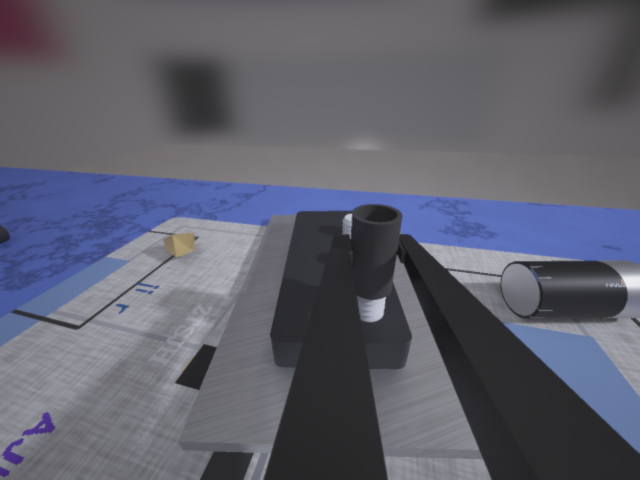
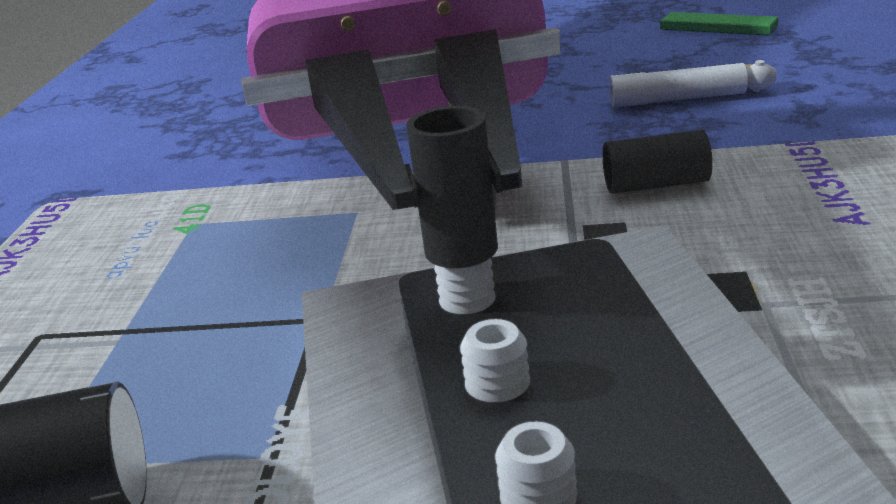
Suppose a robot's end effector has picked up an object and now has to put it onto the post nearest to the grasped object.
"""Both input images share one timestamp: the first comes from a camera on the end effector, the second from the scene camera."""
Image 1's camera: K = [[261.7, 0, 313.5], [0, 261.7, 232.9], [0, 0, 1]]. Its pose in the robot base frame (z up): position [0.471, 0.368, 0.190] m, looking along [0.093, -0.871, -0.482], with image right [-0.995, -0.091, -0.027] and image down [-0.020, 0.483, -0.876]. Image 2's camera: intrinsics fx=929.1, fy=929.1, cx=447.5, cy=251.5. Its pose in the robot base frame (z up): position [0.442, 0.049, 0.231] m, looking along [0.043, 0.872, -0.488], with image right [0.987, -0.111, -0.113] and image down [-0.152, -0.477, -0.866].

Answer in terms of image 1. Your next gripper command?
It's lined up and straight, so guide it straight on.
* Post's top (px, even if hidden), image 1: (369, 288)
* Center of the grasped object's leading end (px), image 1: (369, 285)
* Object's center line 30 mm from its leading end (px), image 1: (375, 230)
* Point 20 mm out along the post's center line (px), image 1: (372, 253)
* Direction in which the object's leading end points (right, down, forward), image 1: [0.03, 0.88, 0.48]
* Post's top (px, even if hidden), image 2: (461, 255)
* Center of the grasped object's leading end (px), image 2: (461, 250)
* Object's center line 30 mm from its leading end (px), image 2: (448, 148)
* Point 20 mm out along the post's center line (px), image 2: (453, 189)
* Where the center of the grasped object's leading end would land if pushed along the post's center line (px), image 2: (461, 255)
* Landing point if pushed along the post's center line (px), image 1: (369, 288)
